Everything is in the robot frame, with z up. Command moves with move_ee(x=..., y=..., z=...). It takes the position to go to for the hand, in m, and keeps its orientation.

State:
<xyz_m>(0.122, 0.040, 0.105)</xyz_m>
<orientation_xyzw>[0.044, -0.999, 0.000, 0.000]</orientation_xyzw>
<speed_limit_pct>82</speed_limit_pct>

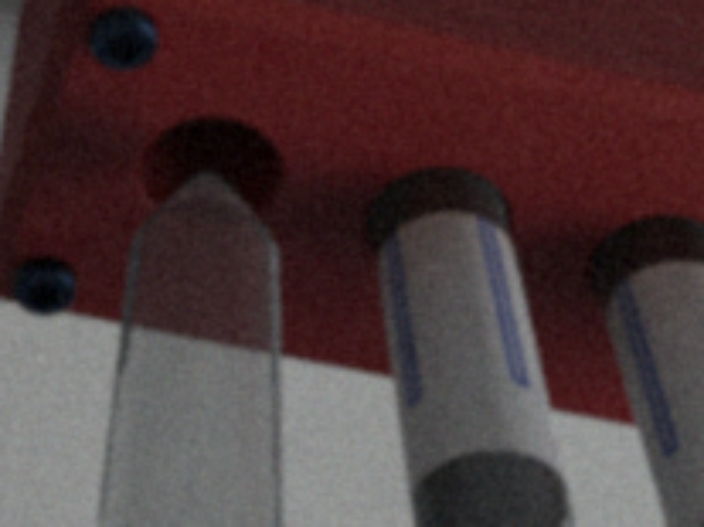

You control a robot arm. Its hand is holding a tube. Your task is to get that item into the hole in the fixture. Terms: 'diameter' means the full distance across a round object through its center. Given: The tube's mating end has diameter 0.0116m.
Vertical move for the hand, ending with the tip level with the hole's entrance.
move_ee(x=0.122, y=0.040, z=0.100)
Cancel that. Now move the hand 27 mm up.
move_ee(x=0.122, y=0.040, z=0.132)
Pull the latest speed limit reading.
82%
